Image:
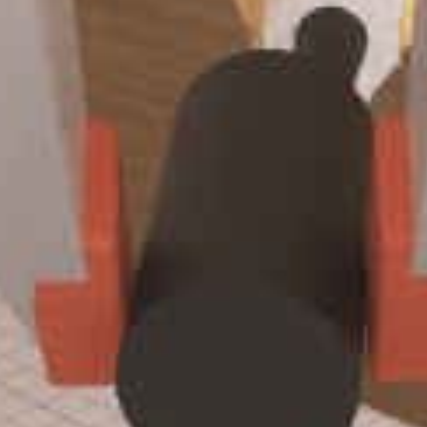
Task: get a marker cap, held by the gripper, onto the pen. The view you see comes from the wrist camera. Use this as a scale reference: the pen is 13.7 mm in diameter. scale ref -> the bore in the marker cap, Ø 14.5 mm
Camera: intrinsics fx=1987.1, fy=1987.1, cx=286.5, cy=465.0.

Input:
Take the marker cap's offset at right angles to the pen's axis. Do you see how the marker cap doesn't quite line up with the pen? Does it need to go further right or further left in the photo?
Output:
It needs to go further right.

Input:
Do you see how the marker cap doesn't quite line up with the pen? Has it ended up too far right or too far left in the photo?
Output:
It's ended up too far left.

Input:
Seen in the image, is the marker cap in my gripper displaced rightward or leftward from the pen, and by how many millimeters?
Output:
Leftward, 4.1 mm
